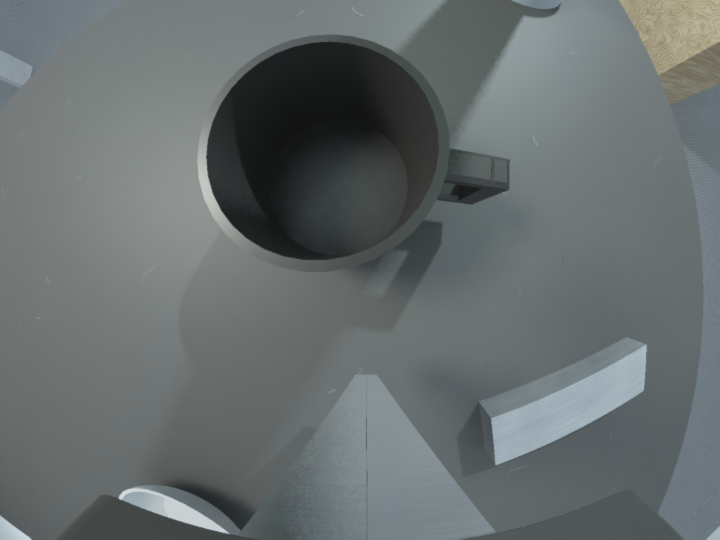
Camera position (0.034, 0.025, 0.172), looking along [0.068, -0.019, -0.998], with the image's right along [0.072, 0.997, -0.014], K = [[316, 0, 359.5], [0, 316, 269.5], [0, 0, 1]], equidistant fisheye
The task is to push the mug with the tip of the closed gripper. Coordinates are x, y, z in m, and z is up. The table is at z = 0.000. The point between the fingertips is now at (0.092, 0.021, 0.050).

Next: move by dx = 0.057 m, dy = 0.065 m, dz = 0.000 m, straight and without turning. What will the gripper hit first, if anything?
Nothing

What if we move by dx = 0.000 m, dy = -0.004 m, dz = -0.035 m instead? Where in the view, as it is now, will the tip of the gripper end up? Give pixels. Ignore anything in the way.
(358, 360)

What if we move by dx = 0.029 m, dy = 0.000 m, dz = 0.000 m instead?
(370, 443)

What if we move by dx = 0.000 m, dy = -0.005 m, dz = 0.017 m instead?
(352, 408)

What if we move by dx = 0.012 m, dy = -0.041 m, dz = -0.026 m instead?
(289, 390)

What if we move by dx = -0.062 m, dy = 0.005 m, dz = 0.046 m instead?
(369, 231)

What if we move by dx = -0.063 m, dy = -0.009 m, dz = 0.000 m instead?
(330, 236)

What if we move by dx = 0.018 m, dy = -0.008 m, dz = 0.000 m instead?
(349, 425)
